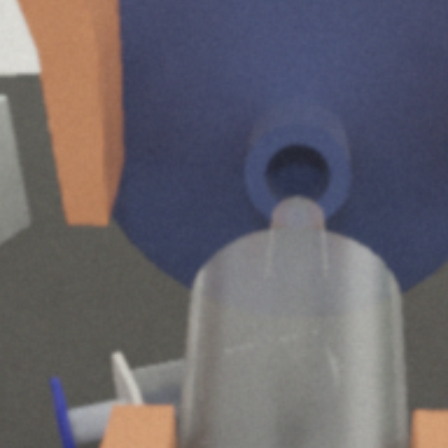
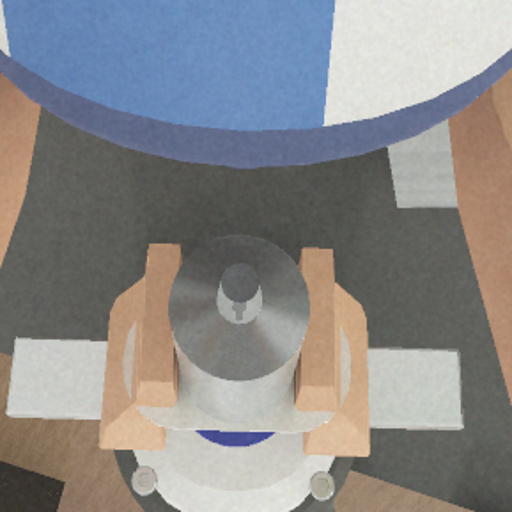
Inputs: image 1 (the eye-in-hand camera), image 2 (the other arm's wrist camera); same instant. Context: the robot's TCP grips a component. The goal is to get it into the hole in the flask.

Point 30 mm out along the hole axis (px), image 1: (295, 270)
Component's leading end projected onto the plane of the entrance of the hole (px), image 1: (299, 146)
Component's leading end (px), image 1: (298, 216)
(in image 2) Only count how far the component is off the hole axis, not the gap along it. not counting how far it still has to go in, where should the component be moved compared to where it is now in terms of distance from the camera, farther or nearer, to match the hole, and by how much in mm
farther, 3 mm
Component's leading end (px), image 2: (240, 282)
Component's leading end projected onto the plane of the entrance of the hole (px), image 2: (244, 150)
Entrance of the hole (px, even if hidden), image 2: (244, 127)
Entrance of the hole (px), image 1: (297, 176)
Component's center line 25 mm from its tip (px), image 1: (293, 410)
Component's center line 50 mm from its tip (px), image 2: (237, 355)
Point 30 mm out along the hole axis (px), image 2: (239, 286)
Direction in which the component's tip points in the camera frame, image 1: [0.00, -0.72, 0.70]
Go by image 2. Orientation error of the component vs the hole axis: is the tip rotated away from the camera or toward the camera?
Toward
